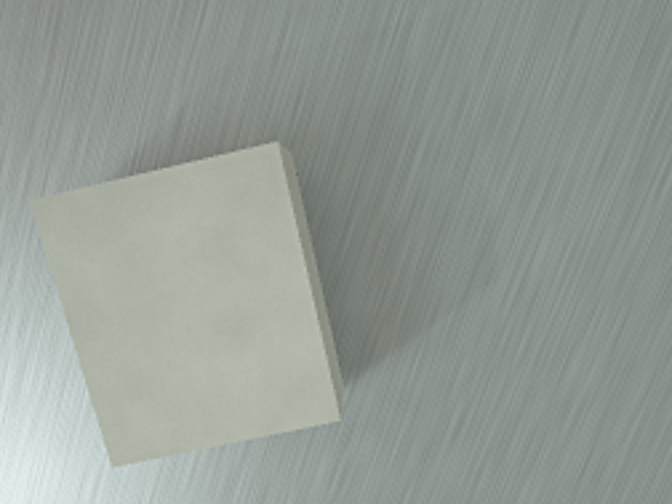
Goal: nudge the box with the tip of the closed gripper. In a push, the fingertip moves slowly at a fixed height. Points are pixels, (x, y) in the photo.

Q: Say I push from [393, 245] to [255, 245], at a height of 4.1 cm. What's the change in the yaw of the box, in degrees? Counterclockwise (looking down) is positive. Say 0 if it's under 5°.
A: 12
